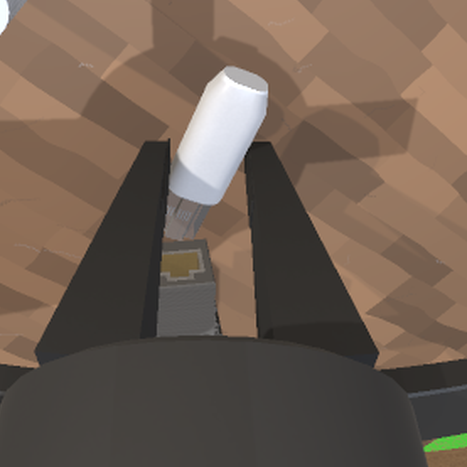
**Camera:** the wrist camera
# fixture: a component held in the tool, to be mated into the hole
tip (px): (173, 226)
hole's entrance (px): (178, 262)
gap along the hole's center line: 10.1 mm
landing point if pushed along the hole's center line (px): (174, 251)

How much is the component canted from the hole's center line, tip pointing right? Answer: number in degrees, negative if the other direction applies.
-21.6

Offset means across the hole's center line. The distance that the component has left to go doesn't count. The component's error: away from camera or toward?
Away from the camera.

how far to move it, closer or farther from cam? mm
closer, 4.6 mm

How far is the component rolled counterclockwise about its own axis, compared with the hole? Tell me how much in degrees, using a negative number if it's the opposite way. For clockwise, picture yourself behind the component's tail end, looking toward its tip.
-8.3

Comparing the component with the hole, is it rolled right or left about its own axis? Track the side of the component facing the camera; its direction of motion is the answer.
left

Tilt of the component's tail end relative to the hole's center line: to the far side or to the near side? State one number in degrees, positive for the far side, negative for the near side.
0.2

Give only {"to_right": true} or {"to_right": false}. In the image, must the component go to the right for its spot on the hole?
{"to_right": true}
